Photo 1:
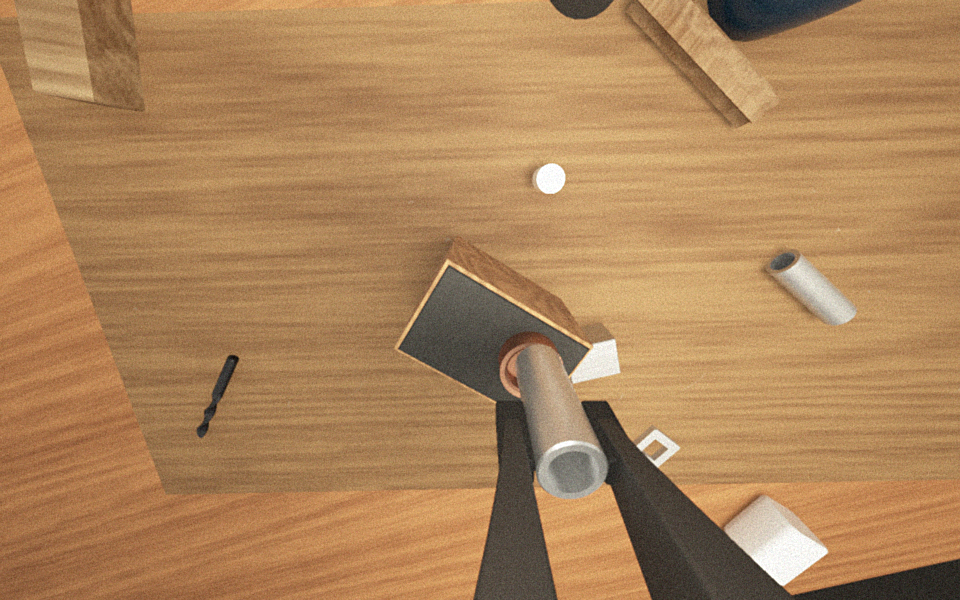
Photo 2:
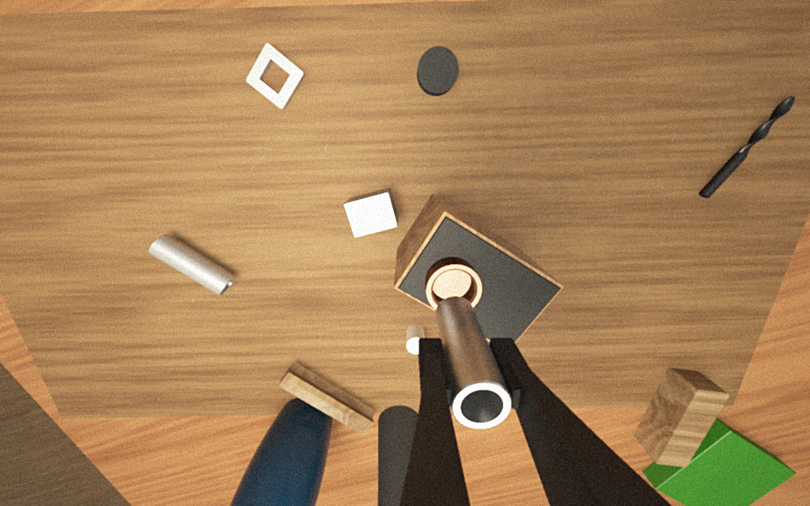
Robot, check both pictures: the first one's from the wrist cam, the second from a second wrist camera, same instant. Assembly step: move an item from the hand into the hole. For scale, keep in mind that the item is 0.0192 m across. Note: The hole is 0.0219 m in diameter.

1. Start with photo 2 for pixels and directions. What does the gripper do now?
Shift the item 3.5 mm right and 7.4 mm toward the camera. Then slide it straight in.
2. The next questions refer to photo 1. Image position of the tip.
(537, 365)
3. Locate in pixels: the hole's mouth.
(531, 371)
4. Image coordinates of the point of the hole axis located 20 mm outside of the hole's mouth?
(538, 397)
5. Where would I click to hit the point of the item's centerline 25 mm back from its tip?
(549, 400)
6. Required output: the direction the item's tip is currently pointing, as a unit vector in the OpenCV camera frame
[-0.01, -0.31, 0.95]
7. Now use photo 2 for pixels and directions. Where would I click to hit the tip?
(454, 313)
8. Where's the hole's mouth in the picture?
(454, 290)
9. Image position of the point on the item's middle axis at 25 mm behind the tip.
(463, 343)
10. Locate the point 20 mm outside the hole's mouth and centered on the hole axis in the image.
(460, 309)
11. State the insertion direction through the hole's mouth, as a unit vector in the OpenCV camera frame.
[0.00, -0.31, 0.95]
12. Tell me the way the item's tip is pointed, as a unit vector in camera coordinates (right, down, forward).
[0.01, -0.32, 0.95]
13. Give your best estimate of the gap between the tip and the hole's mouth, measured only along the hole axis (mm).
9.2
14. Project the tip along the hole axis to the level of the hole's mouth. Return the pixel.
(451, 304)
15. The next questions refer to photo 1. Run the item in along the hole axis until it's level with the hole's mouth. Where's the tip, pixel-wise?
(534, 355)
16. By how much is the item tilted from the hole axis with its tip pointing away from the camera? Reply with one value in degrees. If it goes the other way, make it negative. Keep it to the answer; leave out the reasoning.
0
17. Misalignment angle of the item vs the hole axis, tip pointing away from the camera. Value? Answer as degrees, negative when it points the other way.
0
